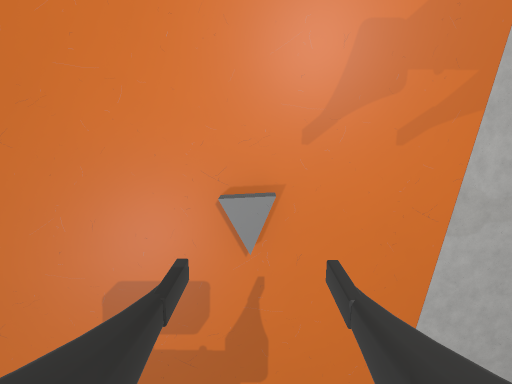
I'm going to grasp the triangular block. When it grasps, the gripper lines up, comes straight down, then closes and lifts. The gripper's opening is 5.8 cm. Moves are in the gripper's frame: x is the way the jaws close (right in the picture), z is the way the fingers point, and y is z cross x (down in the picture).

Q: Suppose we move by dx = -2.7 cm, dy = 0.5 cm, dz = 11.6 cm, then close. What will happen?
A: A finger hits the triangular block on the way in.

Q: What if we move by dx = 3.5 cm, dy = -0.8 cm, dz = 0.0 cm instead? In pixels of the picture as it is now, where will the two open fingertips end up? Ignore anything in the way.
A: [272, 251] and [411, 252]

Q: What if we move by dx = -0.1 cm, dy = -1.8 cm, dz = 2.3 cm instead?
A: [197, 214] and [315, 215]
